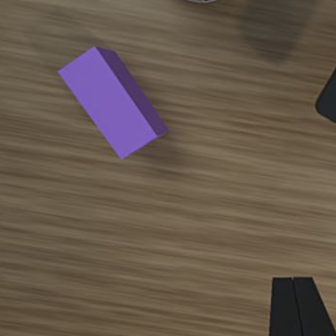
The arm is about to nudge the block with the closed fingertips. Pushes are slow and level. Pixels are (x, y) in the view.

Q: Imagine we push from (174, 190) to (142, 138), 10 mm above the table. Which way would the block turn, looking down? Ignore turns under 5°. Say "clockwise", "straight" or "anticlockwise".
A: straight
